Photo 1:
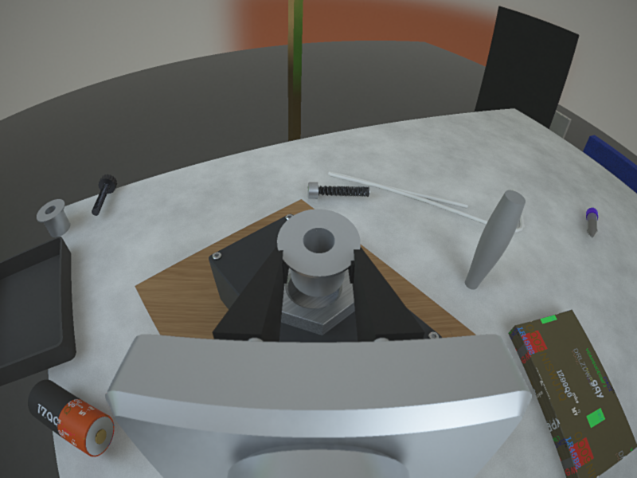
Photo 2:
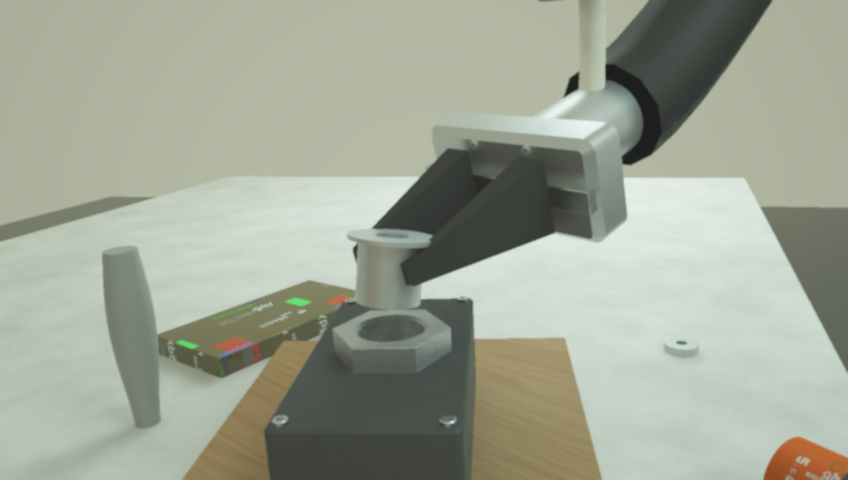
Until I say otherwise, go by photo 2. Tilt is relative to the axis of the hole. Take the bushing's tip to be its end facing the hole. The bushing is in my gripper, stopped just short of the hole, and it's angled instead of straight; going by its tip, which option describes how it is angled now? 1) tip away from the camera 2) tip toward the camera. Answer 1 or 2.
2
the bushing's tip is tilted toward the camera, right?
yes
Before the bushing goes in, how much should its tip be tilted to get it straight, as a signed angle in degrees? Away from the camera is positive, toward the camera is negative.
+5°
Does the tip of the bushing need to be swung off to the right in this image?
Yes.
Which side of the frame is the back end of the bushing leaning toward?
Right
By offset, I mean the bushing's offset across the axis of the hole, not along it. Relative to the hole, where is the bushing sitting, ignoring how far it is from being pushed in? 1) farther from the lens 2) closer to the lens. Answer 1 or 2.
1
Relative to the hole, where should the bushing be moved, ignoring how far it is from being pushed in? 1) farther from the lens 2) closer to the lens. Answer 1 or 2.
2
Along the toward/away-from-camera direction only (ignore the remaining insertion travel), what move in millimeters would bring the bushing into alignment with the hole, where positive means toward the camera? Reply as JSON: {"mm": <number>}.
{"mm": 1.9}
